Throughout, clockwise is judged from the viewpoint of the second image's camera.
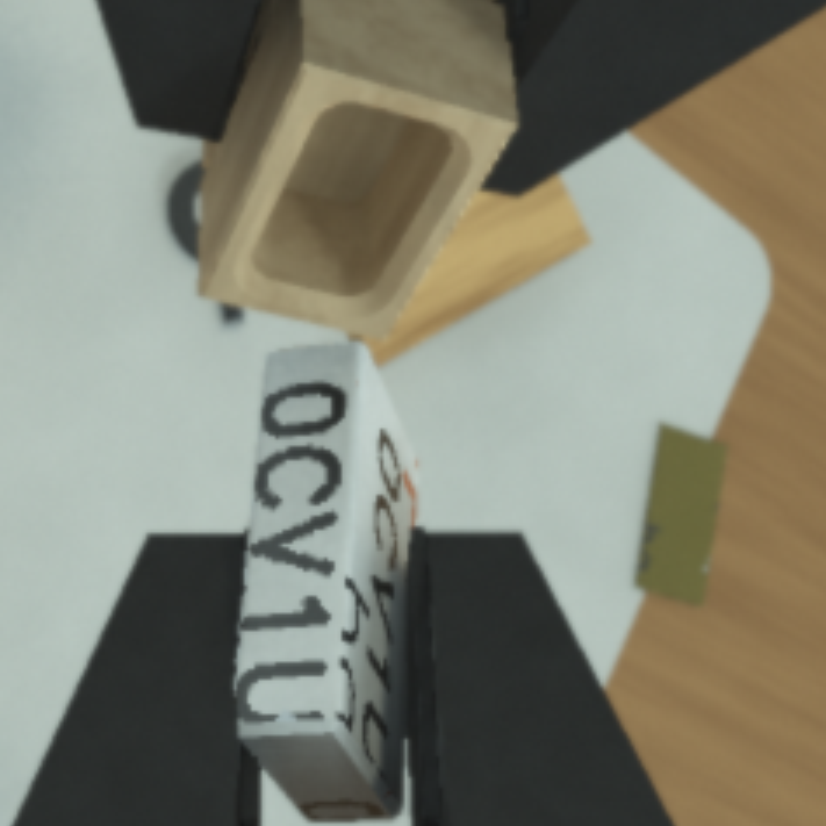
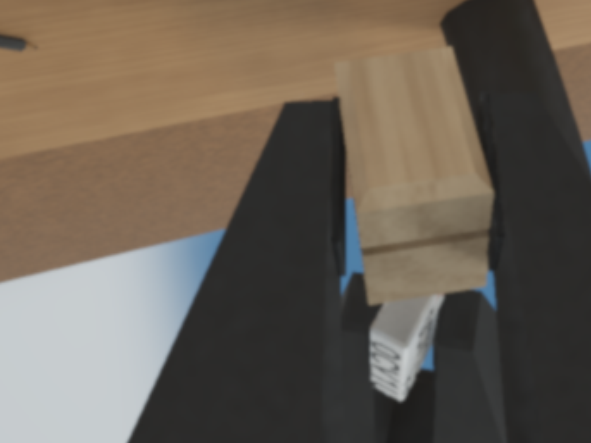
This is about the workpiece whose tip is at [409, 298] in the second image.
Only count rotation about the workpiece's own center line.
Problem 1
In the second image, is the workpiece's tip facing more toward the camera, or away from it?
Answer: toward
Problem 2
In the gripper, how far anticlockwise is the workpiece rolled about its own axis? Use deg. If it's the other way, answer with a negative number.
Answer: -16.8
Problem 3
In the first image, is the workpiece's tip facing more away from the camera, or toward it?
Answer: away
